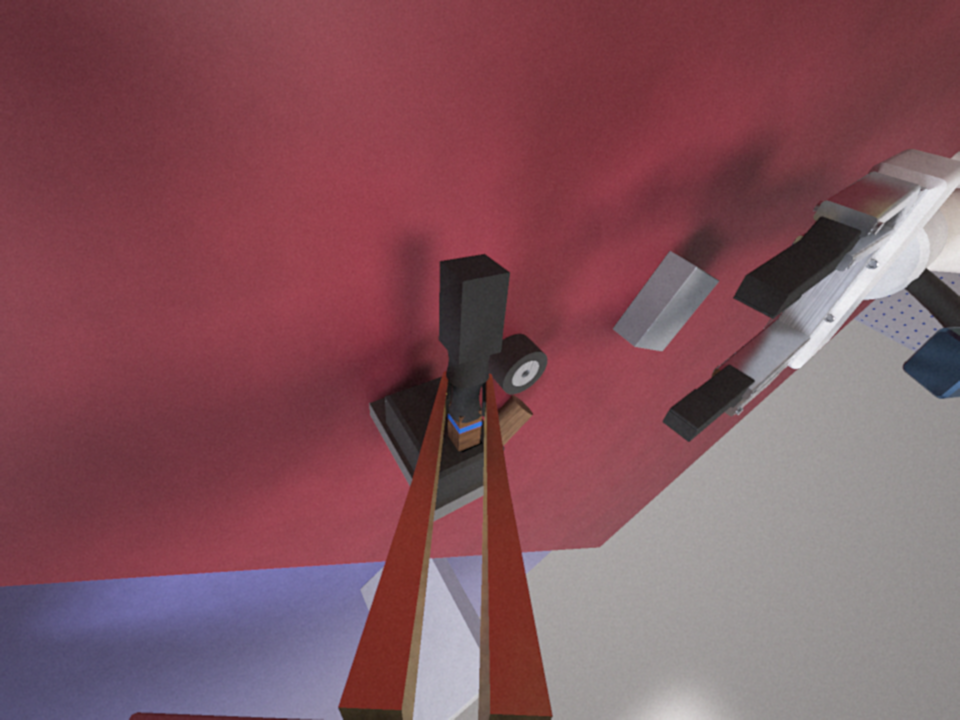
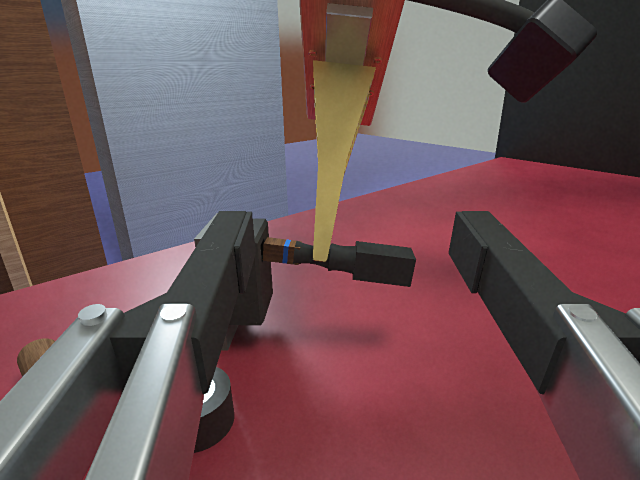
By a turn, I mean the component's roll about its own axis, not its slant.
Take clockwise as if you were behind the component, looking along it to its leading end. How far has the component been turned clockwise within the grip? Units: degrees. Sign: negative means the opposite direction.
-30.9
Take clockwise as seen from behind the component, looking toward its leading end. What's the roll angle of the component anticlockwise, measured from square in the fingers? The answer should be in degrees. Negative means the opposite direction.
30.9
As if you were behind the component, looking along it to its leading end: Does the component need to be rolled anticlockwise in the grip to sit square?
no
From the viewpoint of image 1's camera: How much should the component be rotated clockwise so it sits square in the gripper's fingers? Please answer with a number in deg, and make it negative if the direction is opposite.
30.9
